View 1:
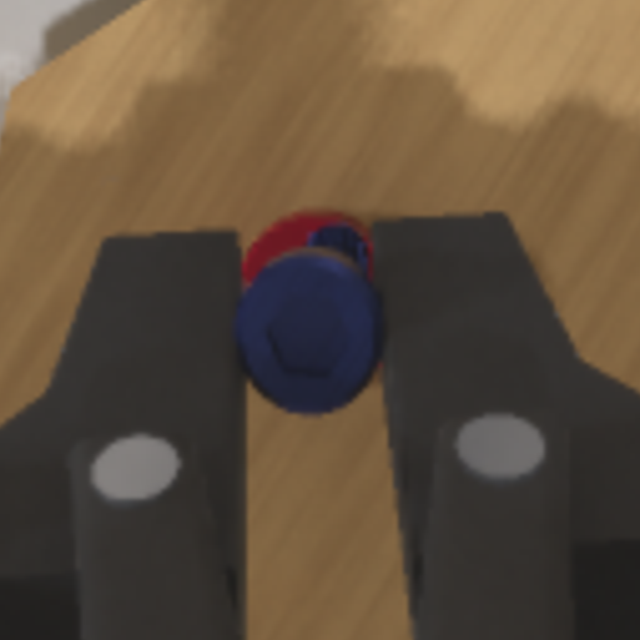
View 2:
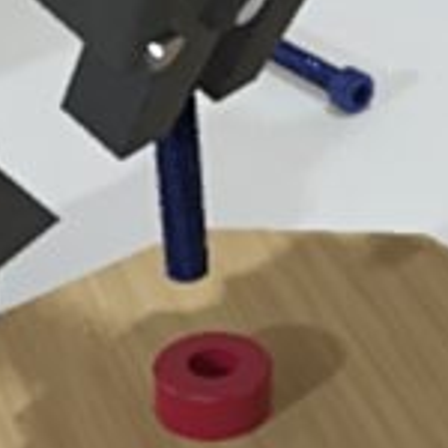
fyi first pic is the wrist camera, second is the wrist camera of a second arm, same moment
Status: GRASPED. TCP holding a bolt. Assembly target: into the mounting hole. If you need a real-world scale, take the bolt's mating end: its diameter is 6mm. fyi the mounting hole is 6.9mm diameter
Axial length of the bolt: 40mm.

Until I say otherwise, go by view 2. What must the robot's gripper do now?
Move the bolt 2.8 mm to the right and 5.0 mm nearer to the camera. Then push it straight in.
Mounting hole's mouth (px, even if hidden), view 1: (317, 304)
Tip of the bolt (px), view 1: (337, 258)
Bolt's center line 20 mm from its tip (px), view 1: (325, 290)
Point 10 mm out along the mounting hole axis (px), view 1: (314, 323)
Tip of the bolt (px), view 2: (187, 272)
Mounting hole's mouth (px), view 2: (212, 363)
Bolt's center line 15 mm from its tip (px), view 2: (179, 172)
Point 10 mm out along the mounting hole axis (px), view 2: (210, 298)
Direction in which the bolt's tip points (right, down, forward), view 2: [0.01, 0.87, 0.50]
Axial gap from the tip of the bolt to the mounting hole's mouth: 11.0 mm
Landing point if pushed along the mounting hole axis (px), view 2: (190, 342)
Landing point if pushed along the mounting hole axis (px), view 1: (337, 242)
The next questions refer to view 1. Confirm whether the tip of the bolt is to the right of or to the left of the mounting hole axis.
Right
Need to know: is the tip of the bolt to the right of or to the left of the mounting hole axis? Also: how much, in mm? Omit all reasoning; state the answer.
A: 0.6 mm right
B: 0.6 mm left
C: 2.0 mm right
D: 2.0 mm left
C
